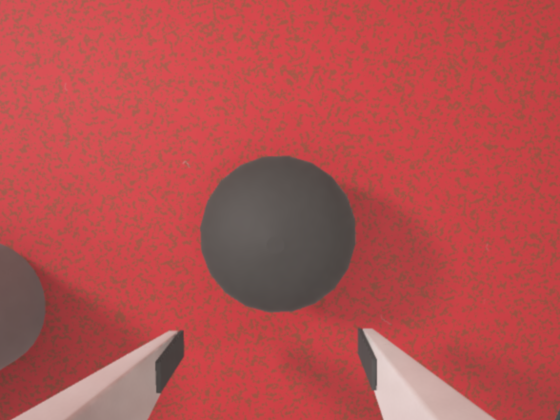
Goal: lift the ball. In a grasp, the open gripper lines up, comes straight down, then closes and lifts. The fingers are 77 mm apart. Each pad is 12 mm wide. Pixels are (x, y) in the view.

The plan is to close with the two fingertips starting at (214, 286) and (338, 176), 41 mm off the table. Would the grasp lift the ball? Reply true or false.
true
